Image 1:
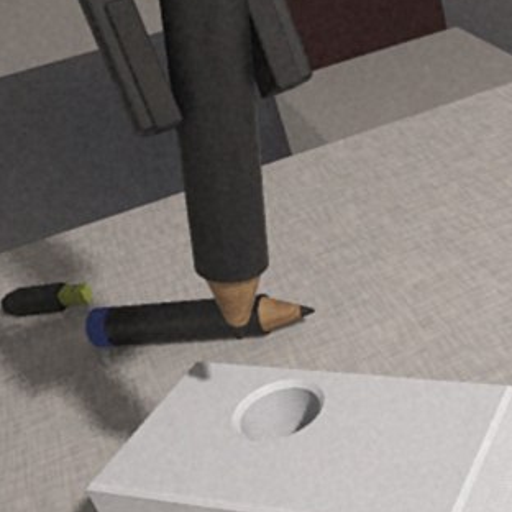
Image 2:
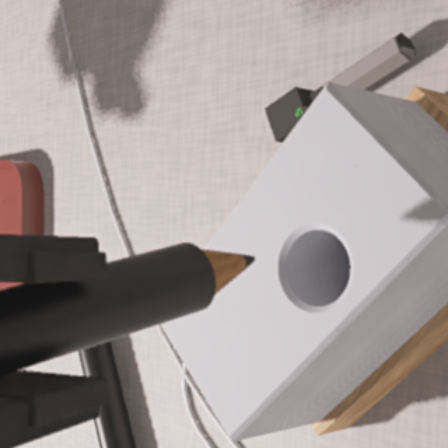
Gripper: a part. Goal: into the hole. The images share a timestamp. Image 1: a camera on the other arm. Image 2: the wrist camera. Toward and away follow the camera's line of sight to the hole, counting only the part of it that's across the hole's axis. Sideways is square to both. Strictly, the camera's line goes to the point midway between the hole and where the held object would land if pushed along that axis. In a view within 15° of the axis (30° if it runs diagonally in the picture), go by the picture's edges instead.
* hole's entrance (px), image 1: [278, 408]
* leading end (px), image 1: [239, 338]
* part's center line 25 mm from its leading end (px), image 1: [230, 249]
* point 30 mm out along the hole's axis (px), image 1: [243, 315]
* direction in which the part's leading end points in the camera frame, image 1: [-0.05, 0.84, 0.54]
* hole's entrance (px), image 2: [313, 268]
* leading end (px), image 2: [253, 258]
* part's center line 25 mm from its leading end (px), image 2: [178, 280]
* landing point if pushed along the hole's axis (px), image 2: [313, 258]
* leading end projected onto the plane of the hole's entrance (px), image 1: [268, 413]

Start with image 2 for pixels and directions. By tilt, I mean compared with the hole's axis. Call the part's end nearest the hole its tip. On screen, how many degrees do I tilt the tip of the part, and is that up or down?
11°, down

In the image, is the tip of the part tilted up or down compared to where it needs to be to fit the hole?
up

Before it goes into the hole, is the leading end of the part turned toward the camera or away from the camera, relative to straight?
toward

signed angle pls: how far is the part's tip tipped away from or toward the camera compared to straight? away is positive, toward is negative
-5°

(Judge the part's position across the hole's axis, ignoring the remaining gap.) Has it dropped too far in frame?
No
